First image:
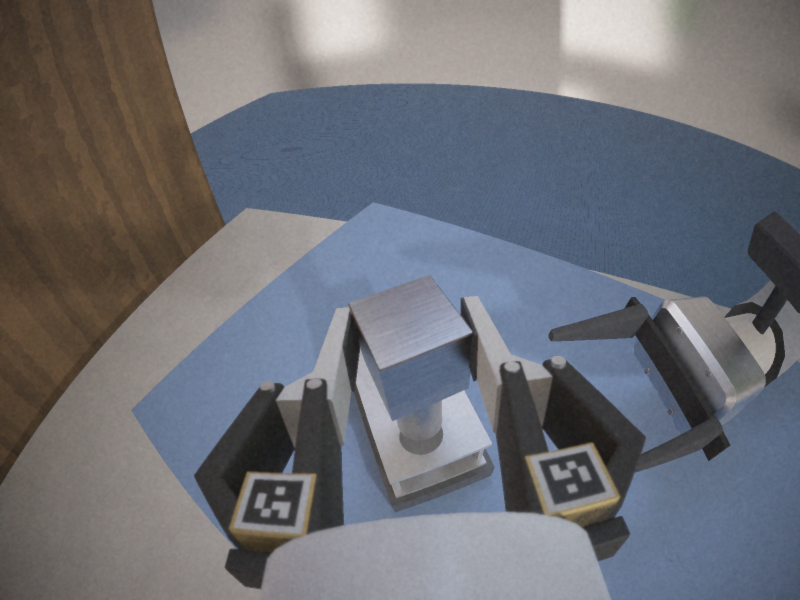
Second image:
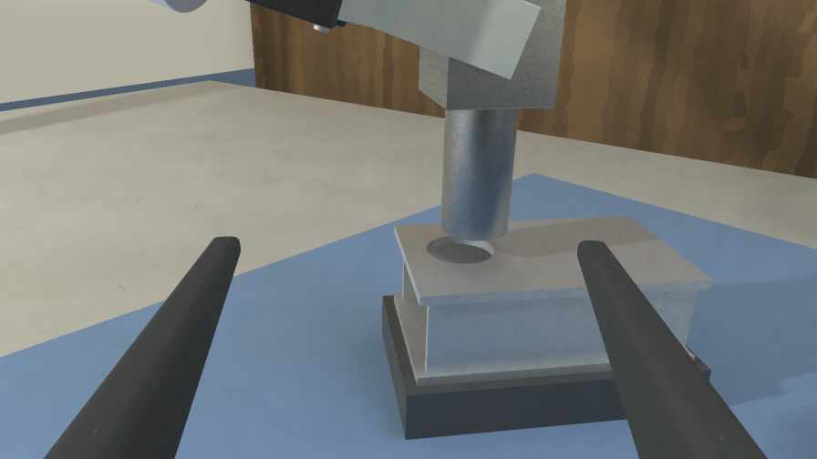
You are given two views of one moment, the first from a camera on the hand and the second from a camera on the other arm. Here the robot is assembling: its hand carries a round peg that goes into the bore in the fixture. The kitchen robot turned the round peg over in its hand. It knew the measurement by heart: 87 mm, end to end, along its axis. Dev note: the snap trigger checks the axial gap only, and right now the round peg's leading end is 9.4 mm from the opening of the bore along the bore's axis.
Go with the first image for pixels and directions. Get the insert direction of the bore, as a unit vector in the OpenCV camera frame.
[0.10, 0.71, 0.70]

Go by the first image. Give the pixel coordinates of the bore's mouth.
(420, 434)

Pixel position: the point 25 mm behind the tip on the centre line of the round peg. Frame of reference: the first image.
(417, 399)

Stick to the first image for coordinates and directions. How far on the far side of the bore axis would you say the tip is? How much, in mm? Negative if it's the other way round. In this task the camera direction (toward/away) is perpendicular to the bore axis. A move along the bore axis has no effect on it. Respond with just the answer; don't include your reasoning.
5

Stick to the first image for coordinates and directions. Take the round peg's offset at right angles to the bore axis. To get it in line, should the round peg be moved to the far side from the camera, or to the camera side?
To the camera side, 5 mm.

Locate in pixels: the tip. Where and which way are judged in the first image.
(419, 420)

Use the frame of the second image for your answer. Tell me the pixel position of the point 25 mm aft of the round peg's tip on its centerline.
(478, 163)

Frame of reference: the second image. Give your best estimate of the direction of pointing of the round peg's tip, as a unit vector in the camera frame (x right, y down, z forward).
[-0.02, 0.92, 0.38]

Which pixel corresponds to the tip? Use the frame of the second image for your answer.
(473, 227)

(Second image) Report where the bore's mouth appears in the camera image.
(460, 249)

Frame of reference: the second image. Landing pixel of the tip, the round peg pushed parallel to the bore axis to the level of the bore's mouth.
(472, 250)

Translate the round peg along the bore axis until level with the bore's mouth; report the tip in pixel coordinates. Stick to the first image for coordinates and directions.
(420, 427)

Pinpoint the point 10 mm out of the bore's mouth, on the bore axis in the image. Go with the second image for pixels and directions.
(461, 224)

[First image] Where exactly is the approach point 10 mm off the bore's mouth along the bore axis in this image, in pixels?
(420, 427)
